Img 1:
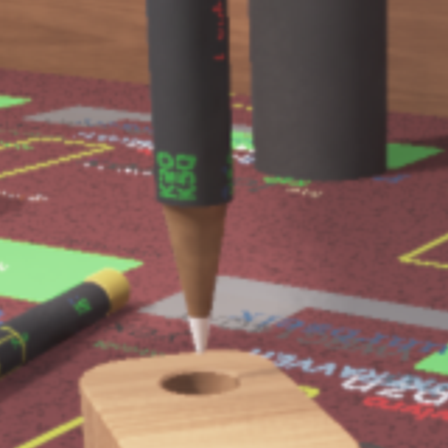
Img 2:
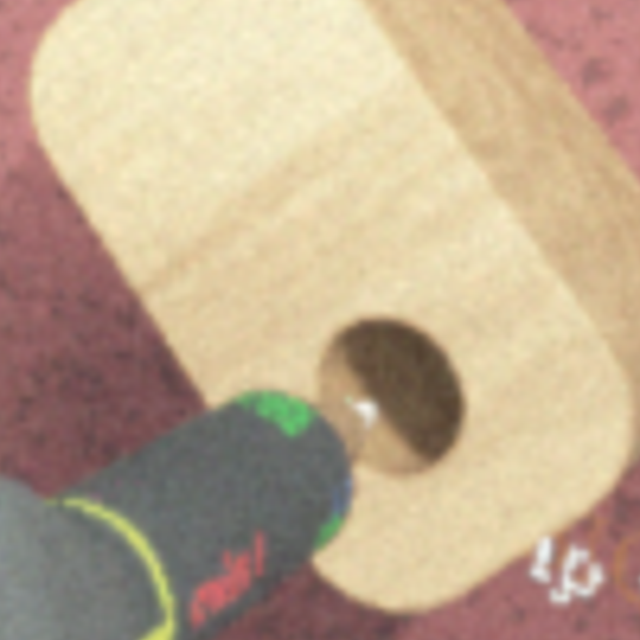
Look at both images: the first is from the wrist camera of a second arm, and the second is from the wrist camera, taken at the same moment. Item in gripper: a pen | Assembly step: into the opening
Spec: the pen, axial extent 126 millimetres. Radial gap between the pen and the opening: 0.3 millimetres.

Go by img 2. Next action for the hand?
It's lined up and straight, so slide it straight in.
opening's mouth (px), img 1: [200, 381]
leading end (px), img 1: [201, 352]
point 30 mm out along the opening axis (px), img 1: [192, 177]
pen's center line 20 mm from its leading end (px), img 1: [195, 217]
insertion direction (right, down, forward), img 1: [-0.04, 0.92, 0.39]
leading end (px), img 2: [368, 410]
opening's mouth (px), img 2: [386, 397]
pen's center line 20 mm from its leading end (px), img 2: [287, 465]
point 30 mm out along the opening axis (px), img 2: [263, 479]
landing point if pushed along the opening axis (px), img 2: [384, 399]
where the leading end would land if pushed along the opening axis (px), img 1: [202, 381]
